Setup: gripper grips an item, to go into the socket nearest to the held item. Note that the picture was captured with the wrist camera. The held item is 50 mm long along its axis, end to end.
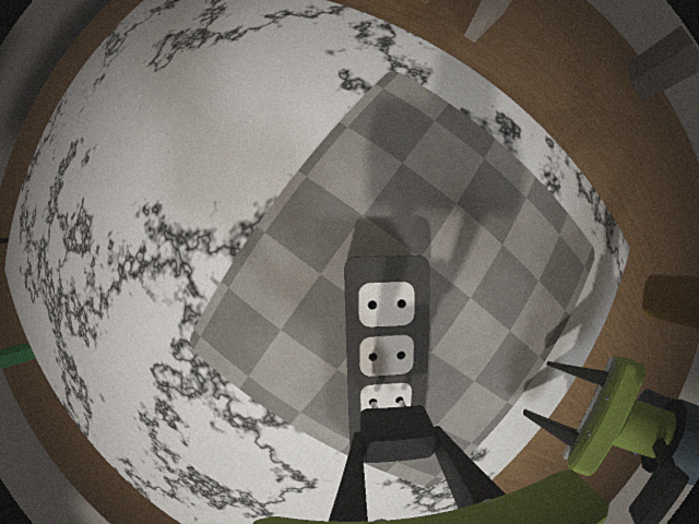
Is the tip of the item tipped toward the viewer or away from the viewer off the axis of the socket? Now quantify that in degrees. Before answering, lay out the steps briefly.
Tip at (387, 403)
50 mm back along its center line: (400, 450)
If it were straight, that would be at (400, 450)
The difference has a component of 0.0 px toward the viewer
At about 1.29 px/mm, that's 0.0 / 1.29 = 0.0 mm
Its tail end leans asin(0.0 / 50) = 0° that way
=> 0°
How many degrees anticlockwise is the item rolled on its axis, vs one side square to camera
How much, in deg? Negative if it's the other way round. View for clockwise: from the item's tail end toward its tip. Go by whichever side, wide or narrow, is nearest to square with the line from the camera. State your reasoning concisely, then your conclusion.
Across its tip, its midline runs from (370, 404) to (404, 402)
Square to the camera, that would run from (371, 407) to (404, 398)
So it's rolled about 15° clockwise
=> -15
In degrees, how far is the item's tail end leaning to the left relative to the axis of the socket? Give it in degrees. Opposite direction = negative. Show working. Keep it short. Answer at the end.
Tip at (387, 403)
50 mm back along its center line: (400, 450)
If it were straight, that would be at (400, 450)
The difference has a component of 0.0 px to the left
At about 1.97 px/mm, that's 0.0 / 1.97 = 0.0 mm
Its tail end leans asin(0.0 / 50) = 0° that way
=> 0
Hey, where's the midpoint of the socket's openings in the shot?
(386, 401)
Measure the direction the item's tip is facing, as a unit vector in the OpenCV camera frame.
[0.00, 0.00, 1.00]
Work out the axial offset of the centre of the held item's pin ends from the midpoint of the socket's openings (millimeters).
7.6
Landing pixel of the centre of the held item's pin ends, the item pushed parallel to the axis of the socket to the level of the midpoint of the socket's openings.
(386, 398)
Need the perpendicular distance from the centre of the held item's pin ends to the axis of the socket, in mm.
2.6
